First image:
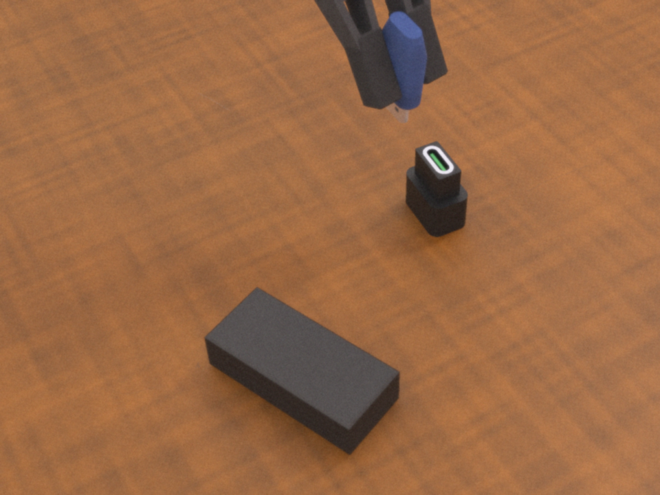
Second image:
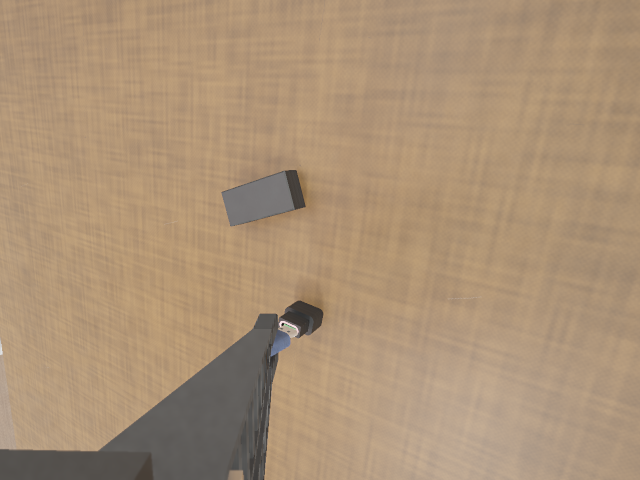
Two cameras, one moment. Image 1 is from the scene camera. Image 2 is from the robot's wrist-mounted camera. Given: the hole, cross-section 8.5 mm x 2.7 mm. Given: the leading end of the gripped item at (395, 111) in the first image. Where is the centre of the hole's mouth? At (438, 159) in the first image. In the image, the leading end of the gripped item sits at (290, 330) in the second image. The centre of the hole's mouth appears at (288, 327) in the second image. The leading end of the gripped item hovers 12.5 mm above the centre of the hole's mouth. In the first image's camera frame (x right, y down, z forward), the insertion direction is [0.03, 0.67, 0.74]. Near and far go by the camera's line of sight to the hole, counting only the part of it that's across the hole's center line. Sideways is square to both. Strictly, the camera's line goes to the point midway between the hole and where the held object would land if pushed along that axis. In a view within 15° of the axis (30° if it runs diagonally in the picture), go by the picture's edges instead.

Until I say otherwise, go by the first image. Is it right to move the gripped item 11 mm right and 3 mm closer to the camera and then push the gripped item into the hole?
No. Tilt the gripped item's tail end 4° left and 7° farther from the camera, pivoting on its leading end. Twist it 8° clockwise, as seen from its tail end. Then make that move, and slide it straight in.
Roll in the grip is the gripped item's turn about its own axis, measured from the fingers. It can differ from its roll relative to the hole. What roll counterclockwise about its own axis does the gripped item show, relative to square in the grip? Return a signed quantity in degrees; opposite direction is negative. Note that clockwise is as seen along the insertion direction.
-3
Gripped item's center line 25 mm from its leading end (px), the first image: (404, 33)
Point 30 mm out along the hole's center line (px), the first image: (443, 60)
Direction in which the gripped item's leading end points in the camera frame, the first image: [-0.03, 0.57, 0.82]
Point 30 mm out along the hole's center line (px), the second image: (246, 358)
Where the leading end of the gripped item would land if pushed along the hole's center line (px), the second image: (305, 319)
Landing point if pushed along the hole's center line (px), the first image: (394, 151)
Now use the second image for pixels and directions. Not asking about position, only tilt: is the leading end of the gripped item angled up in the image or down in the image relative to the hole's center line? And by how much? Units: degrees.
Down, 6°
